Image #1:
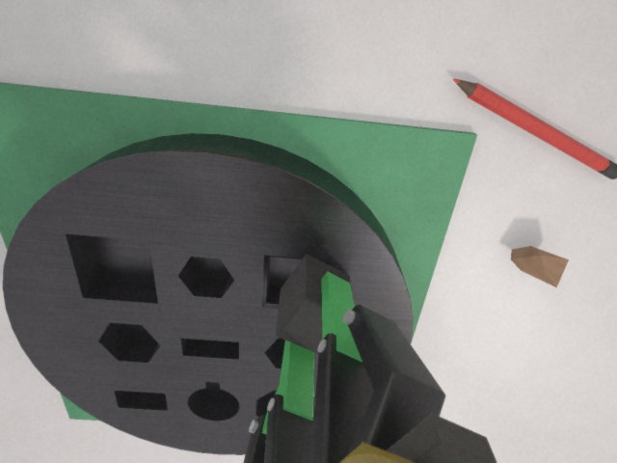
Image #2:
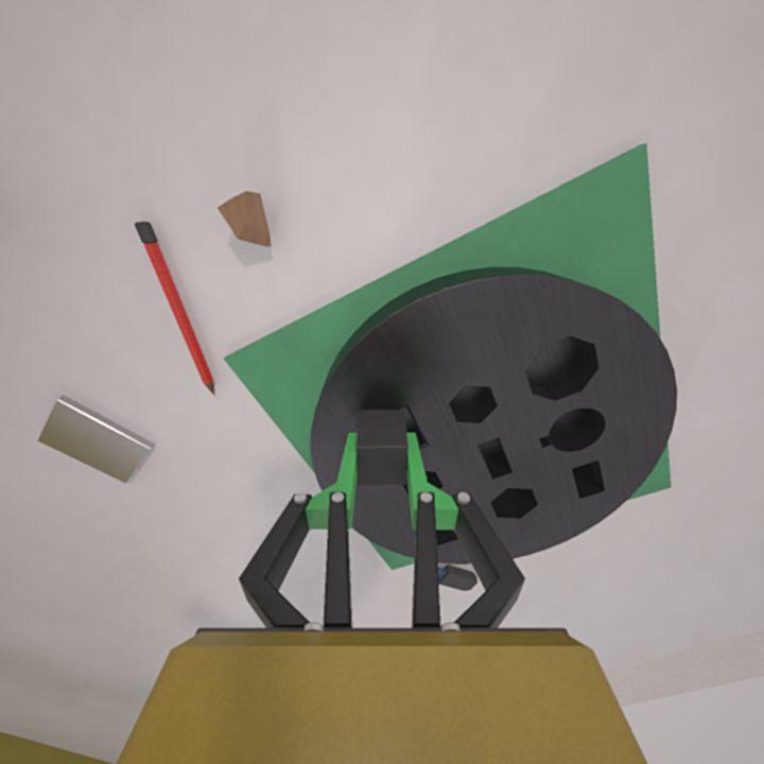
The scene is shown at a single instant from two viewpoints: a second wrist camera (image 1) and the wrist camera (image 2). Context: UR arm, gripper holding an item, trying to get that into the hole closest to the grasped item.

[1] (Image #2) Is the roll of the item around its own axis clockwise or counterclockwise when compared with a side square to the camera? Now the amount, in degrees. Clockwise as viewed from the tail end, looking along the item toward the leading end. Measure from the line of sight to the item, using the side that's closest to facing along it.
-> 1° clockwise

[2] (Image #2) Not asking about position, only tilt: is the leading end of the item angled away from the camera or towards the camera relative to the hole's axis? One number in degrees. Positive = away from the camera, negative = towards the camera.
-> +1

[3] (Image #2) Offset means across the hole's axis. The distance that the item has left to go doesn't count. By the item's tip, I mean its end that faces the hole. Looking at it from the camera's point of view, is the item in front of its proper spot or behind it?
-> front

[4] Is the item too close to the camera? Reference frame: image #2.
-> Yes.

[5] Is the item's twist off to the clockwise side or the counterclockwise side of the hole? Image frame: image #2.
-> clockwise

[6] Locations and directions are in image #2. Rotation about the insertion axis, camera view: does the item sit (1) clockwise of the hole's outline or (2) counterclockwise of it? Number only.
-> 1

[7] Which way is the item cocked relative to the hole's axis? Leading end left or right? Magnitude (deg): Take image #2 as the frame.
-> 0°
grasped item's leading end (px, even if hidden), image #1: (314,281)
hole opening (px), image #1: (295,285)
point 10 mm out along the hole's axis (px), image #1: (294,297)
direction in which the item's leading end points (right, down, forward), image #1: [-0.02, -0.50, 0.86]
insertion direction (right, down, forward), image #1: [-0.01, -0.49, 0.87]
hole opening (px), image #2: (393,436)
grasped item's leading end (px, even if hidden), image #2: (381,427)
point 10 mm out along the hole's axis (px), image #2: (394,447)
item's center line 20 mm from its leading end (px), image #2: (381,449)
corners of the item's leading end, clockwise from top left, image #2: (360,410), (402,410), (401,443), (361,443)
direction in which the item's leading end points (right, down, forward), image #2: [-0.01, -0.46, 0.89]
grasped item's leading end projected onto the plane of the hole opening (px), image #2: (381,427)
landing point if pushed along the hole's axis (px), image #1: (314,280)
